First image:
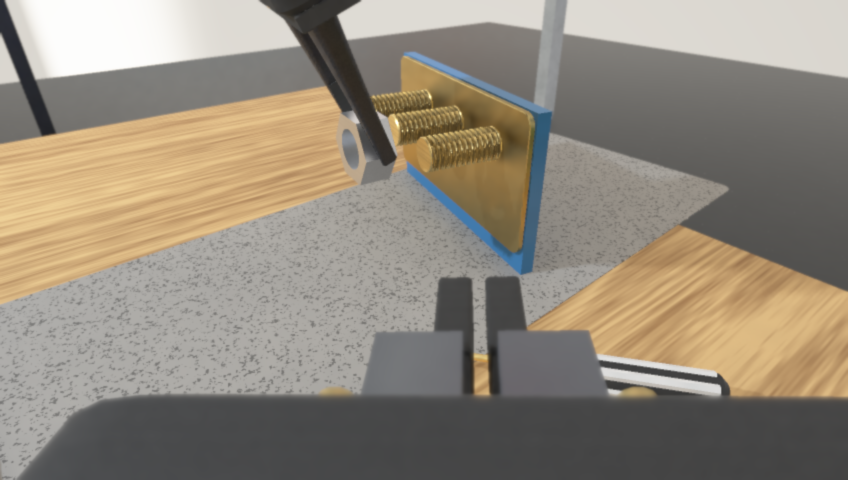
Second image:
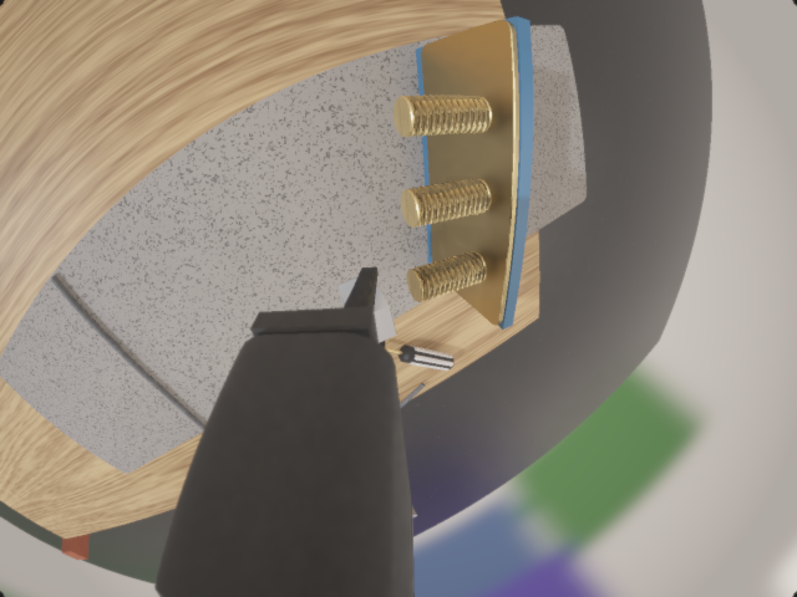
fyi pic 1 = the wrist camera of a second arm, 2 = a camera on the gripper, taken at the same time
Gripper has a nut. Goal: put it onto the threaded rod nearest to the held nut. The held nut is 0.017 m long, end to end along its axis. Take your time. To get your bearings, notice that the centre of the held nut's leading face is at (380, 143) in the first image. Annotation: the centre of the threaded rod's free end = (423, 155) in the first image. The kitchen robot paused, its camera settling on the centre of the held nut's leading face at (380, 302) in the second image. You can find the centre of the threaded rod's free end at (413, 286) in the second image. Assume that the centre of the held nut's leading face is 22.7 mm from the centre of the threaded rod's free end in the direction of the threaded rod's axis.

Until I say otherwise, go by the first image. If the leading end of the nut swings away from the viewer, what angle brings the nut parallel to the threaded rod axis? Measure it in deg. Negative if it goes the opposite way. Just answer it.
-6
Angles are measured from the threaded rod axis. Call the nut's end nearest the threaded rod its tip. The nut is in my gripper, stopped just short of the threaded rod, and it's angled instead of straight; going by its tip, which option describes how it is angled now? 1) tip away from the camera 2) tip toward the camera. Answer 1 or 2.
1
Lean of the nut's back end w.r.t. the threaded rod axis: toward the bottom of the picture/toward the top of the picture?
down
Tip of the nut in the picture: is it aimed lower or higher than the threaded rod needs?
higher
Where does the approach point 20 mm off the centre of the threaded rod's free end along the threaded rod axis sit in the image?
(388, 161)
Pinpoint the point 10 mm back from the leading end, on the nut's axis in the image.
(363, 146)
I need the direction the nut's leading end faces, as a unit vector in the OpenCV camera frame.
[0.86, -0.27, 0.44]
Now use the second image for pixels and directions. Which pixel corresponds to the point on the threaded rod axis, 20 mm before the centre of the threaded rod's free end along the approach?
(379, 296)
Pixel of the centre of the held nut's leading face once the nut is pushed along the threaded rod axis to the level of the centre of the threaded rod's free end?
(421, 289)
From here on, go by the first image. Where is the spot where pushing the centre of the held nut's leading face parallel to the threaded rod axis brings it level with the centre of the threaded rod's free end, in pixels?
(421, 136)
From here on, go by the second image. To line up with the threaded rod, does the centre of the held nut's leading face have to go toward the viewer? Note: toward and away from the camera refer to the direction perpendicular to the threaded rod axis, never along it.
no
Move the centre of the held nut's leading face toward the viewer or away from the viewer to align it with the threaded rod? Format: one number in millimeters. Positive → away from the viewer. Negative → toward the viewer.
9
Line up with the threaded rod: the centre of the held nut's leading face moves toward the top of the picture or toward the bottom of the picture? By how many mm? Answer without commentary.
3 mm up
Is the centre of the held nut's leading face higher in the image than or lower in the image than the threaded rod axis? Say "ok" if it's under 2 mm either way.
lower
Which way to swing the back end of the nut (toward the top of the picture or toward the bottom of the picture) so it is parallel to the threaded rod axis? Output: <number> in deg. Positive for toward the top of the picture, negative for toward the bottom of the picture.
5
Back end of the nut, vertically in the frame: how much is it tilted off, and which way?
5°, down
